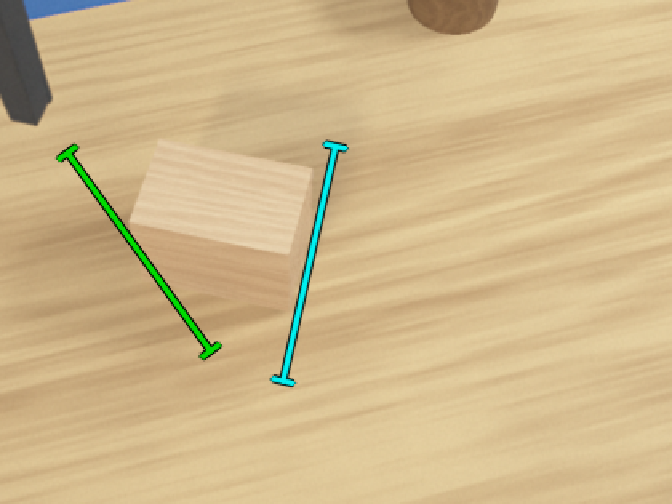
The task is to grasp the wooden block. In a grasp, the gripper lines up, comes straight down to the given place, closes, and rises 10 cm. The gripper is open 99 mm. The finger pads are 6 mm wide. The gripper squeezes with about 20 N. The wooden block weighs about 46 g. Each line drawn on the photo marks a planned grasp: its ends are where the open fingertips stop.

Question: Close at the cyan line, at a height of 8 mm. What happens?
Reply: A finger catches its edge, and pushes it aside.
